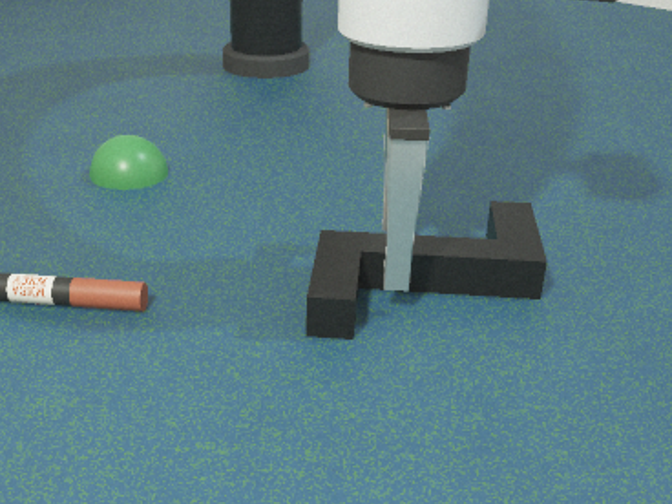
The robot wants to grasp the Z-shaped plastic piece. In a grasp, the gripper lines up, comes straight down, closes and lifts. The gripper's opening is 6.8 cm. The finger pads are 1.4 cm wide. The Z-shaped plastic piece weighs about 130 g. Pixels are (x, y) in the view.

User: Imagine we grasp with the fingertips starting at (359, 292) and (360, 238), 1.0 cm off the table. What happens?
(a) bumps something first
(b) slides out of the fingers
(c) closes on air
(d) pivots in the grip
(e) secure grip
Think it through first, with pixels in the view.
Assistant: Way in: a finger hits the Z-shaped plastic piece at (348, 270).
Answer: a
